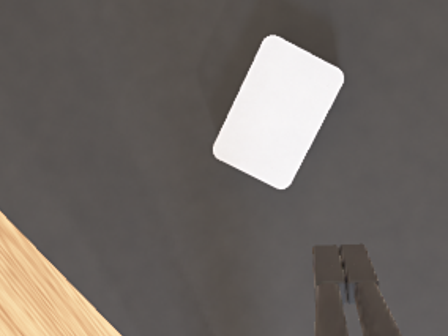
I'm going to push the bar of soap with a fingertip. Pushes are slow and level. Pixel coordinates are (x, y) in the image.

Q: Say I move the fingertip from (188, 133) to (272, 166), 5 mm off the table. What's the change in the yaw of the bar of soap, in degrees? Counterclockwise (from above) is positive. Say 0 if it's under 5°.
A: 40
